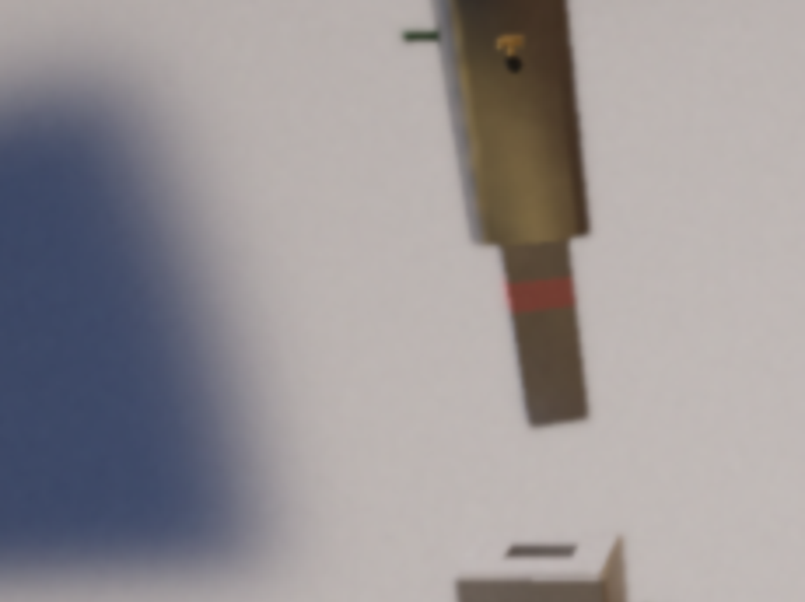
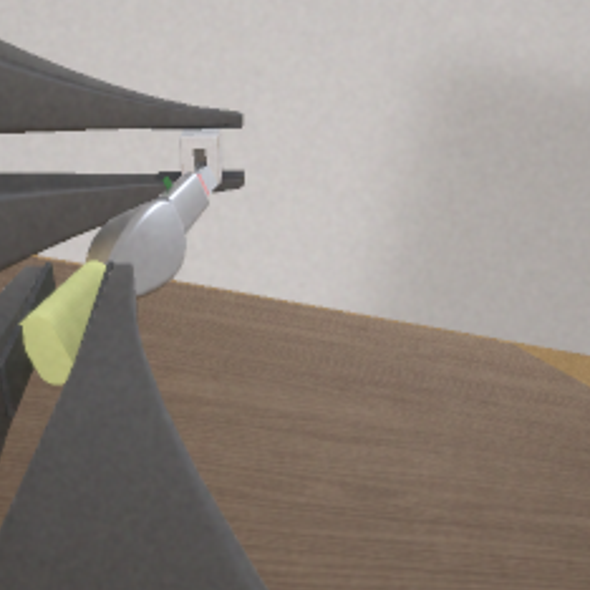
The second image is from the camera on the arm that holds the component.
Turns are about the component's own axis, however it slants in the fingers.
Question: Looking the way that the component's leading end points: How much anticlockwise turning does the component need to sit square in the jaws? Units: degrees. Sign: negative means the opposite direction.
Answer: -24
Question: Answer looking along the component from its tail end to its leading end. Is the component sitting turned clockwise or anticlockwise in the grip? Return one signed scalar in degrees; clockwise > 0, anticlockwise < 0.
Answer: -24
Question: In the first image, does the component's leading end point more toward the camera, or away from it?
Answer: Away
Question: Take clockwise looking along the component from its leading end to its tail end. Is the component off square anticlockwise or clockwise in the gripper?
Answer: Clockwise
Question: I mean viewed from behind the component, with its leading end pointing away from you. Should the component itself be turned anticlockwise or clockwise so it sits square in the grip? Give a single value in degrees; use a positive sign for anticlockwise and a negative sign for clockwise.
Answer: -24
